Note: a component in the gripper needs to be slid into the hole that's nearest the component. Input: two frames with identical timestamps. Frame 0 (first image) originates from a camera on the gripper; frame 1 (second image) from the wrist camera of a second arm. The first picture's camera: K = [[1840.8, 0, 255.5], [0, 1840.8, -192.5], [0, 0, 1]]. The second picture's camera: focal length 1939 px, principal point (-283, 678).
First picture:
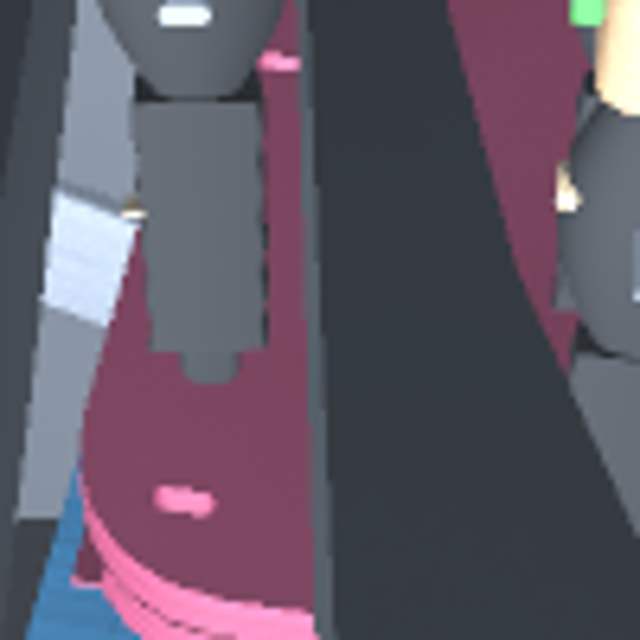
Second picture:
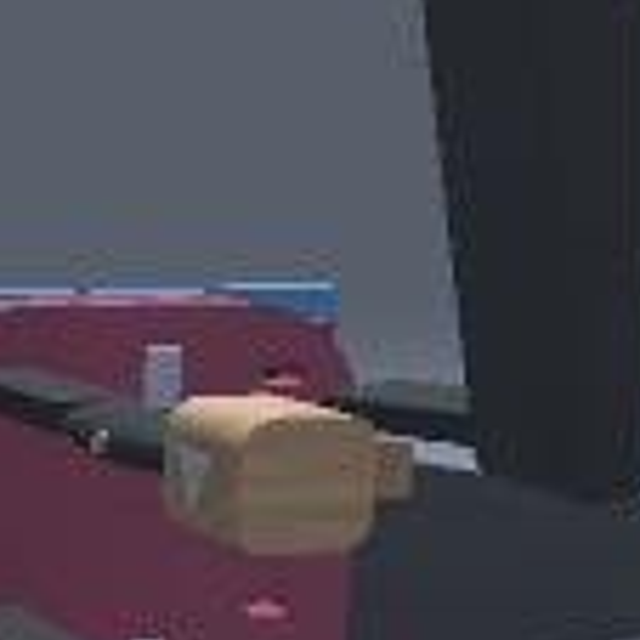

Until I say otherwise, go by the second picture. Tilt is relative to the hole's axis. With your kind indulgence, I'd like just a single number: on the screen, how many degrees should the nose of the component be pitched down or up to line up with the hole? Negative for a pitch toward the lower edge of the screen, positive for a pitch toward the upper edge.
+3°

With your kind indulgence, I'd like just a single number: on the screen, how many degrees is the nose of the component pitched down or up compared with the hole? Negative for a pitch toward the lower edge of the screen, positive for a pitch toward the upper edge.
-3°

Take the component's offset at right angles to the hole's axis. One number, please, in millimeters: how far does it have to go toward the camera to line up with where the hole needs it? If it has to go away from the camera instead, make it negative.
-3.0 mm

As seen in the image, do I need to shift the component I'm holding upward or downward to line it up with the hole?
upward

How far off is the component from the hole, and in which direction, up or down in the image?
1.4 mm down
